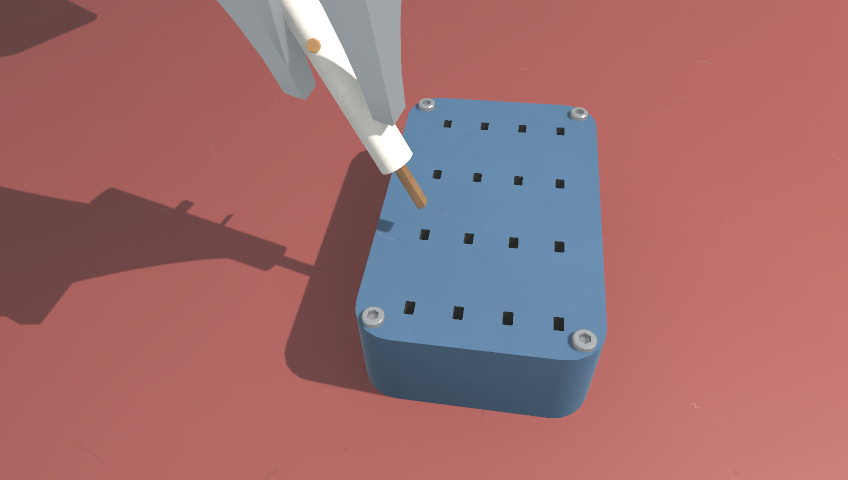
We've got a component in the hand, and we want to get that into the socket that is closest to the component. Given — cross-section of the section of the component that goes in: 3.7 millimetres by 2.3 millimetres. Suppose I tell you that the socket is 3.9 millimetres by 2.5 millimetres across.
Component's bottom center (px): (423, 204)
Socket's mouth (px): (424, 234)
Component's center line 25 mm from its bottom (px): (372, 123)
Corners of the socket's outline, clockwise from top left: (421, 229), (430, 229), (428, 240), (419, 239)
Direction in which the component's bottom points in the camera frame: [0.50, 0.78, 0.39]
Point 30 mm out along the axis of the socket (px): (420, 150)
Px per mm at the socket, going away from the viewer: 2.7
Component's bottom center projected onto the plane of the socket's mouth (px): (424, 234)
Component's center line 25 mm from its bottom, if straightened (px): (419, 128)

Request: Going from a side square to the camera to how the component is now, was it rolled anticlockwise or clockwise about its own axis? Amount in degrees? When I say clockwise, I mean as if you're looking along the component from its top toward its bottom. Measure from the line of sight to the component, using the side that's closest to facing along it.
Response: 22 degrees clockwise

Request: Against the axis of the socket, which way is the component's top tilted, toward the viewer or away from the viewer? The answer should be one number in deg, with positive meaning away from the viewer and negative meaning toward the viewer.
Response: +21

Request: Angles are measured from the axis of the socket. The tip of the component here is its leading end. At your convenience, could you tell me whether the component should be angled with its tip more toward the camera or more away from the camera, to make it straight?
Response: Away

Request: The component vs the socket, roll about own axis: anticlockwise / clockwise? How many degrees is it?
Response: 5 degrees anticlockwise

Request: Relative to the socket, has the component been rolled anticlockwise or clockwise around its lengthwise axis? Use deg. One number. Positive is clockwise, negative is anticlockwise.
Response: -5

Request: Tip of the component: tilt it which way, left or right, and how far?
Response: 27° to the left

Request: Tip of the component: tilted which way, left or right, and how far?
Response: 27° to the right

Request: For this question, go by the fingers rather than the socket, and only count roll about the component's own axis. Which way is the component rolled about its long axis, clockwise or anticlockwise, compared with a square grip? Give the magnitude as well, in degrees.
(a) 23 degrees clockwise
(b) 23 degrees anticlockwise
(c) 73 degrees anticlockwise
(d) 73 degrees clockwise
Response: b
